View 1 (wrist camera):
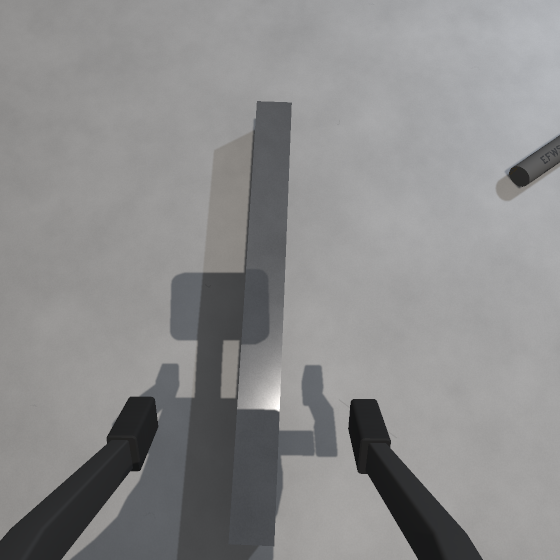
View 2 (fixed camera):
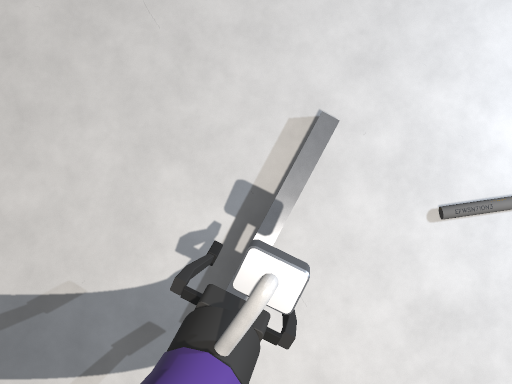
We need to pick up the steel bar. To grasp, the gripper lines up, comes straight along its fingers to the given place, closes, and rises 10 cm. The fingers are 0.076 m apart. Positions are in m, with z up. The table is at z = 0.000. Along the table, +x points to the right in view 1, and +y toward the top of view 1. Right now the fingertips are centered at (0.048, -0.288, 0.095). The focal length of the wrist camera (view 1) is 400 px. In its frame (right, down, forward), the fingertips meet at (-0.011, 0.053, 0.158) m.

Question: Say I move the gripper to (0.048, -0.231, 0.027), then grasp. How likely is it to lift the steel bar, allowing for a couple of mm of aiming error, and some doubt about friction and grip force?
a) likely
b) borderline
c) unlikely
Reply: b

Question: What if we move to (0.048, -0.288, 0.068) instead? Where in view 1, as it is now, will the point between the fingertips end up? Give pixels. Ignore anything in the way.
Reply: (256, 408)

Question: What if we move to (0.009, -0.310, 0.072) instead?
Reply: (164, 463)

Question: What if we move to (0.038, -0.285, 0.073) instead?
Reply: (233, 401)

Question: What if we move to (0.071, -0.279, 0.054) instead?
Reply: (303, 388)

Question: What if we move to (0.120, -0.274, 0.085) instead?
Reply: (423, 377)

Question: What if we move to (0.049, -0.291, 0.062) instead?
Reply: (259, 414)

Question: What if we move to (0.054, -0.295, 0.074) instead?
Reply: (269, 427)
